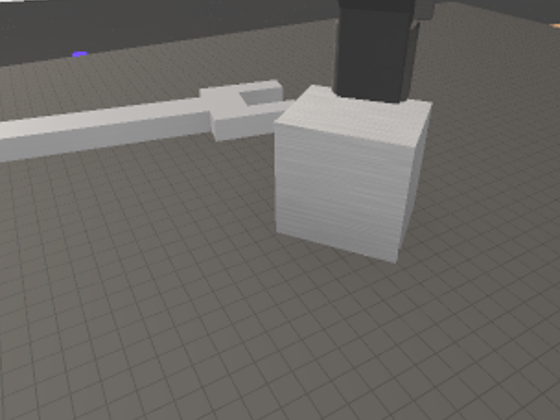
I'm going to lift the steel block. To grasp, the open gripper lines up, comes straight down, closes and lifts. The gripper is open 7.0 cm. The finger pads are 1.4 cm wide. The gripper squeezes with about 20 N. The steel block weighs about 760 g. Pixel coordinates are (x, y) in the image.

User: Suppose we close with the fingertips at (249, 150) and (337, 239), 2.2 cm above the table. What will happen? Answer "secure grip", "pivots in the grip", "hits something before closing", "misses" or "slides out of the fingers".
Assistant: slides out of the fingers
